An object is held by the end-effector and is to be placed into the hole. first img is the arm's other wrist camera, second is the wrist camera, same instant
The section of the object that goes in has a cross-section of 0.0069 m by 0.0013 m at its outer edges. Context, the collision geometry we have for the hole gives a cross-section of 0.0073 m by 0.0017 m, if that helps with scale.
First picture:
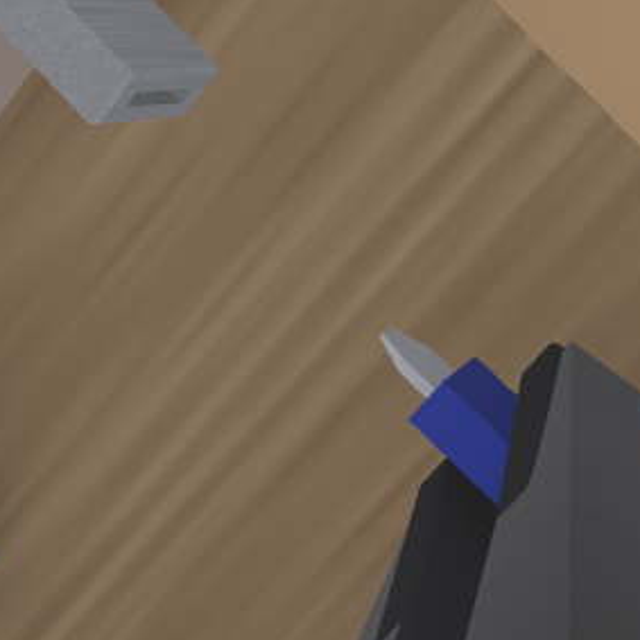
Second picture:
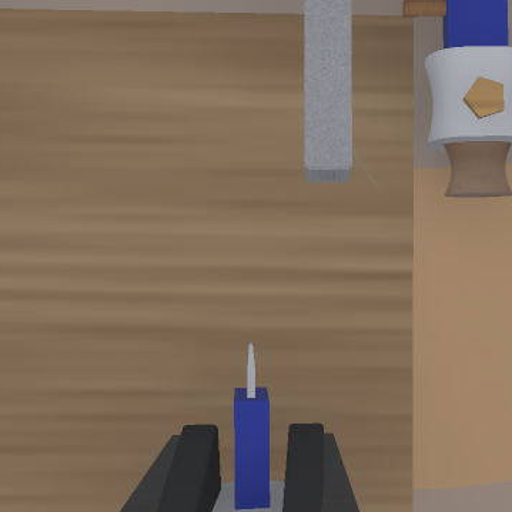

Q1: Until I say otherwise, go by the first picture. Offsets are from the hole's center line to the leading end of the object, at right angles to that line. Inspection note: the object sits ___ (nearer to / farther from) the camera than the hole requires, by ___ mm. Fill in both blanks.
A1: Farther from, 25.6 mm
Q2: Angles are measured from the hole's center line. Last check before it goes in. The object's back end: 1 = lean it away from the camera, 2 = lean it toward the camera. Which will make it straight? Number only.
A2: 2
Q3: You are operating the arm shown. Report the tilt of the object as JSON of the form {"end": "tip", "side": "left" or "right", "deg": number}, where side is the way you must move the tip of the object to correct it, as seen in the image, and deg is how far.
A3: {"end": "tip", "side": "right", "deg": 2}
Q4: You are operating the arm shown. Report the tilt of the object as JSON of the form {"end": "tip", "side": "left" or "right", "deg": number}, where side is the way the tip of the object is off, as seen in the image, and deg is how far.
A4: {"end": "tip", "side": "left", "deg": 2}
